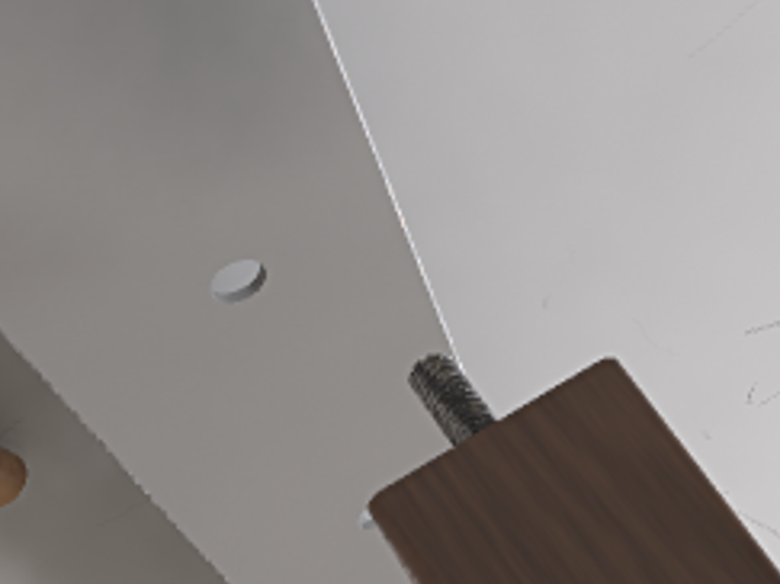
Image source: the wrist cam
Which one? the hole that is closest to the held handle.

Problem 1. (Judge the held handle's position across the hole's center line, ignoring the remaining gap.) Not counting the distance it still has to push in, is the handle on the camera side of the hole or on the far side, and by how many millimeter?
On the far side, 3.6 mm.
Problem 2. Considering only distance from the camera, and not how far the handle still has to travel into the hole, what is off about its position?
It is too far from the camera
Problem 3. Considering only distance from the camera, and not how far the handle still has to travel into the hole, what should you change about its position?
Move it closer to the camera
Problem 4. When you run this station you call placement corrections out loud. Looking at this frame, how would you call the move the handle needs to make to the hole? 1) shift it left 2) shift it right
1
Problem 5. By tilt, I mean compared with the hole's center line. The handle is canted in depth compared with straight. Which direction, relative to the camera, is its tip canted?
Away from the camera
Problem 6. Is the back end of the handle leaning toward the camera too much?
Yes
